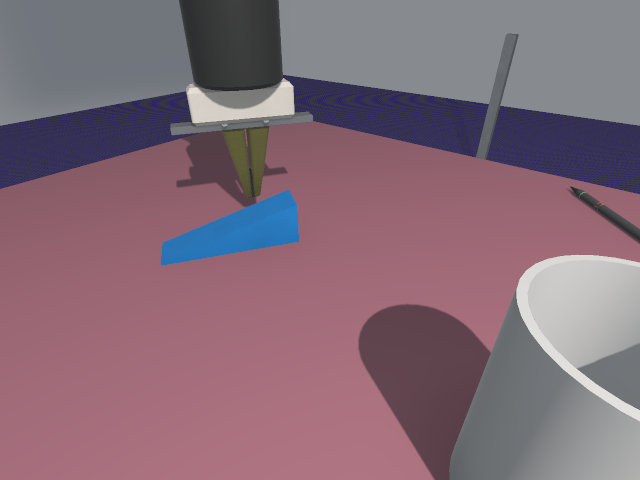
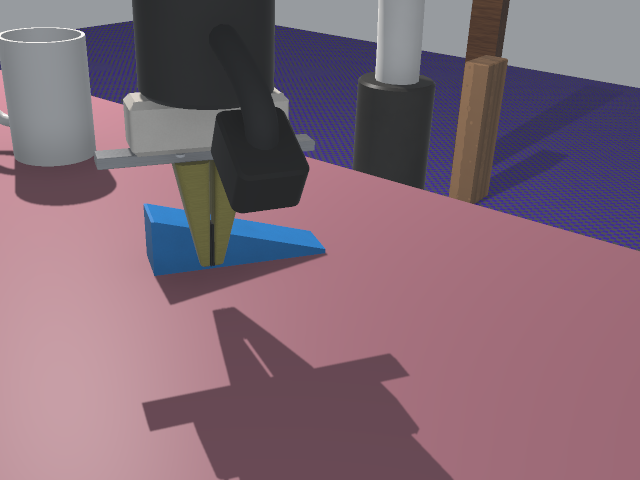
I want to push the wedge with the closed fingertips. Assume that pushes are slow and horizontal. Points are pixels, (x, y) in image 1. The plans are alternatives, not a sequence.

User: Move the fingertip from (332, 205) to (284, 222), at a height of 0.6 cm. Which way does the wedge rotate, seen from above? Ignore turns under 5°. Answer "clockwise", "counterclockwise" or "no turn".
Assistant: no turn

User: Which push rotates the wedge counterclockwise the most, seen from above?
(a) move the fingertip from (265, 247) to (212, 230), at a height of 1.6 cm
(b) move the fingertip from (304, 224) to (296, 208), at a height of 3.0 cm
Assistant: (b)

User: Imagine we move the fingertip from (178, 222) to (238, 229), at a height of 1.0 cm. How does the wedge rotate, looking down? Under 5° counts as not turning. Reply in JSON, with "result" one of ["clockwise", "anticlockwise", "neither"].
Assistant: {"result": "anticlockwise"}
